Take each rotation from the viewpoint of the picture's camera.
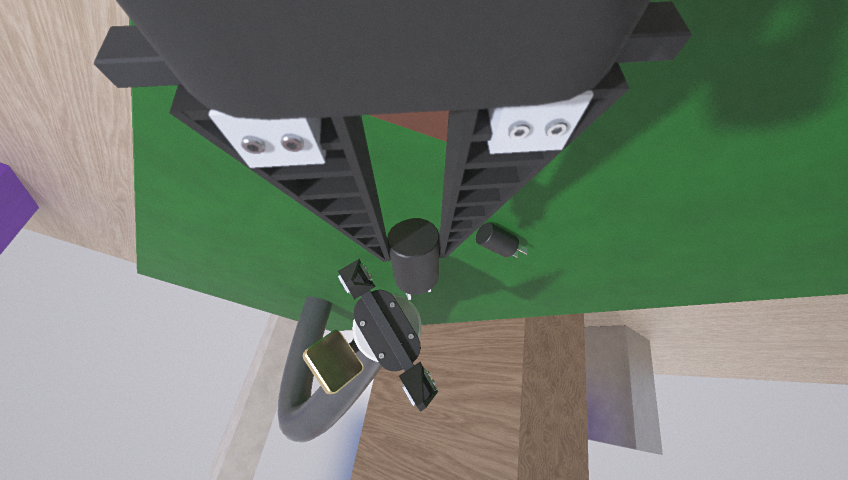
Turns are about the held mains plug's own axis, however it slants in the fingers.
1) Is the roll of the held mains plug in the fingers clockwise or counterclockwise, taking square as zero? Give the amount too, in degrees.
Counterclockwise, 19°
